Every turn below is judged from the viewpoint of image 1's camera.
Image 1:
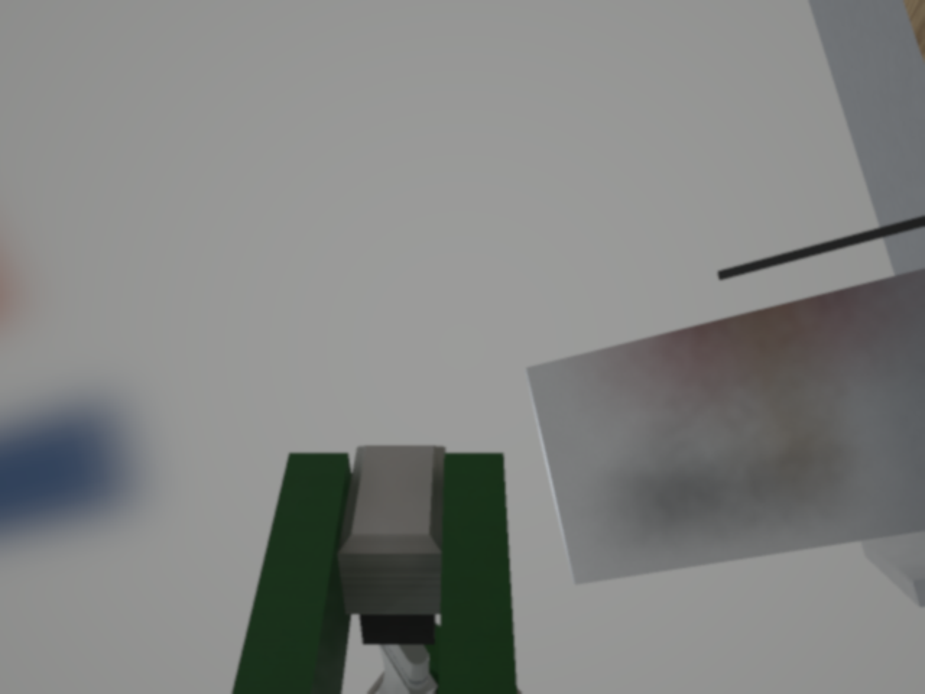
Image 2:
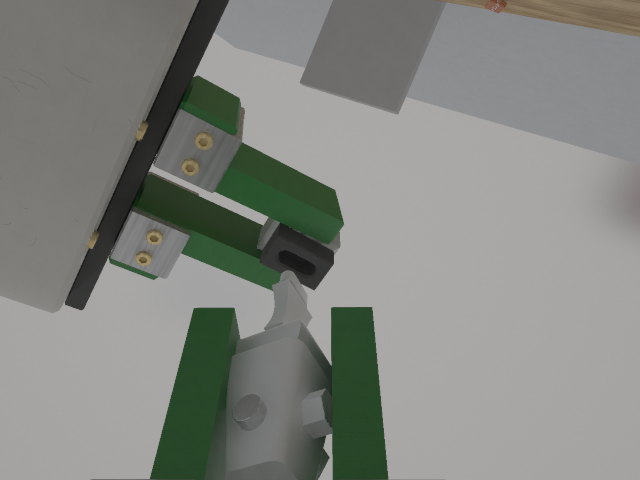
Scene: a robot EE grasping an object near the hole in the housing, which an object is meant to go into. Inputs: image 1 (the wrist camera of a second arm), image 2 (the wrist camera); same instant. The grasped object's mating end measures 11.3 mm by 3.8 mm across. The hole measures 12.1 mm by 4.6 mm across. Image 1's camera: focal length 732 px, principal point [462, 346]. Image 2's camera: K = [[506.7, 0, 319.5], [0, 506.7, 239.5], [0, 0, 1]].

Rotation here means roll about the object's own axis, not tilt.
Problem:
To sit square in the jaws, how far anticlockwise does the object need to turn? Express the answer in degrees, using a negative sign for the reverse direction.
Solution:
25
